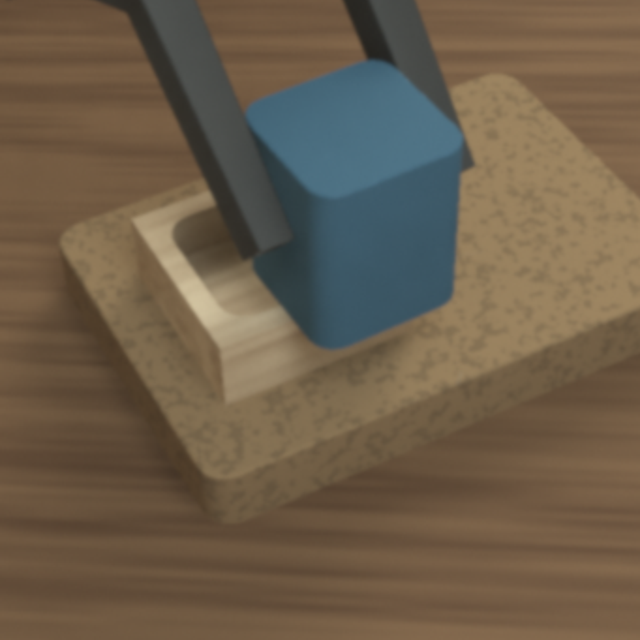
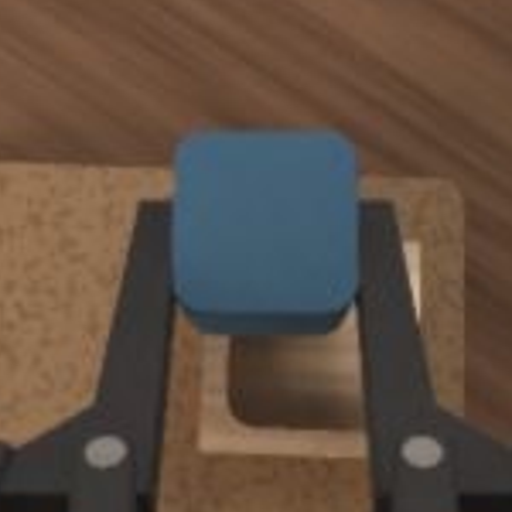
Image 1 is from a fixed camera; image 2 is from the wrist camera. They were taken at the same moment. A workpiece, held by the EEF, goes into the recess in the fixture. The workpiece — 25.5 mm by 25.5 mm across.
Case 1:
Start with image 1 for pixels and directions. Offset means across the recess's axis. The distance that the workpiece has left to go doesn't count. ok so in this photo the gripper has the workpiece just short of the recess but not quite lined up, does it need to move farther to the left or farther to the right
farther to the left
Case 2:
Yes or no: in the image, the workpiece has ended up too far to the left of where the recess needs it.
No
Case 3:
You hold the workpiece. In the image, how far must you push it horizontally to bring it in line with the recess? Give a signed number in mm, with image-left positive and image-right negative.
+13.0 mm
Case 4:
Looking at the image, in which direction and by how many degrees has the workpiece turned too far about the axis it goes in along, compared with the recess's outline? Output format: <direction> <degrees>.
counterclockwise 2
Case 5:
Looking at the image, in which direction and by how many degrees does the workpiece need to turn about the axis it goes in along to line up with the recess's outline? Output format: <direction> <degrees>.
clockwise 2
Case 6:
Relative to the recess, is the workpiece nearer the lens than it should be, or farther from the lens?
Nearer
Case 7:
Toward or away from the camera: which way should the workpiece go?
Away from the camera
